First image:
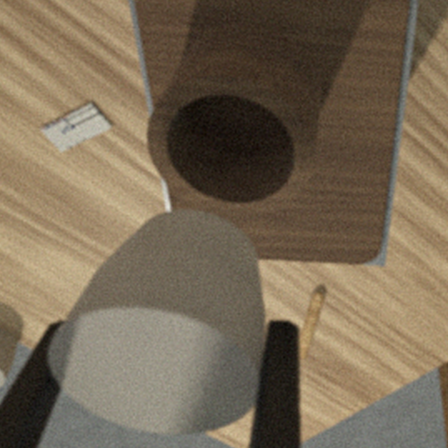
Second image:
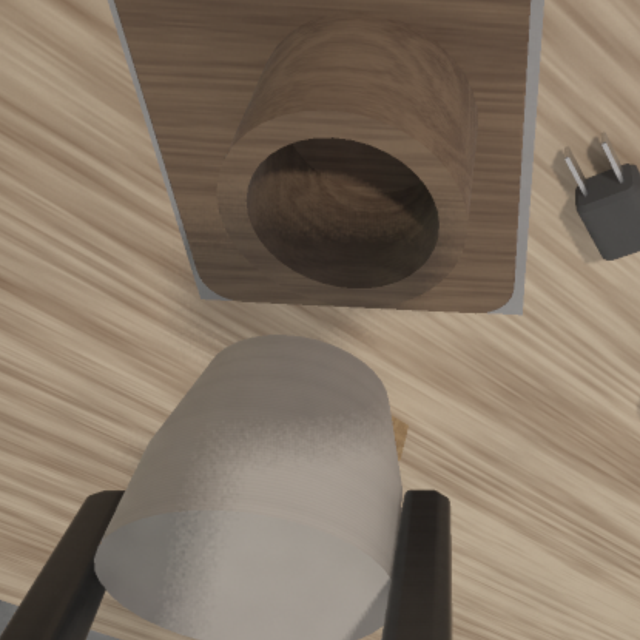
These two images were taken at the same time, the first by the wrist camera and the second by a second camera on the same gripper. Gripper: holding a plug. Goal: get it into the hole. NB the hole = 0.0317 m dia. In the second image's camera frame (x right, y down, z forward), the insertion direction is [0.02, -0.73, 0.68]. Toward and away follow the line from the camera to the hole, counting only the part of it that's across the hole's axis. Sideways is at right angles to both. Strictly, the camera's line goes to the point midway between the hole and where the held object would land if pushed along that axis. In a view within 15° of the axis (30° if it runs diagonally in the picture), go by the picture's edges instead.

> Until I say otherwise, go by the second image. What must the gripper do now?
It's lined up and straight, so slide it straight in.

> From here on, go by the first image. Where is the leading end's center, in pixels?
(196, 258)

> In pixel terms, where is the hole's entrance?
(231, 152)

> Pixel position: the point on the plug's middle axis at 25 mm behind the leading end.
(161, 361)

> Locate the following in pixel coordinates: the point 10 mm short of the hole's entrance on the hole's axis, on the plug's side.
(223, 175)

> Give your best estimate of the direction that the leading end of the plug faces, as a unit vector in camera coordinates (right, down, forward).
[0.03, -0.63, 0.78]

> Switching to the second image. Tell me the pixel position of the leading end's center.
(298, 396)

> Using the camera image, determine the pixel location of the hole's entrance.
(343, 219)

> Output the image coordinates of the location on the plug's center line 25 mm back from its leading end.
(256, 564)

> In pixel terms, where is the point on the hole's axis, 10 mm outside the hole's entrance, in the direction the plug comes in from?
(333, 259)

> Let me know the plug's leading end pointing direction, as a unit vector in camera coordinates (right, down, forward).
[0.01, -0.73, 0.68]

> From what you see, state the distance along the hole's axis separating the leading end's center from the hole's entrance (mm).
38.1 mm

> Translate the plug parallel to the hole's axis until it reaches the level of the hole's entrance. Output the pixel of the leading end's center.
(343, 219)

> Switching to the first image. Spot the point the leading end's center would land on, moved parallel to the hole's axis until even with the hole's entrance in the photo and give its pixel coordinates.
(231, 152)

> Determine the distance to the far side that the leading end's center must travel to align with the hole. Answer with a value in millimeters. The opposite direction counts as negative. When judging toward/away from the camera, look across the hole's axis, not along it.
-0.1
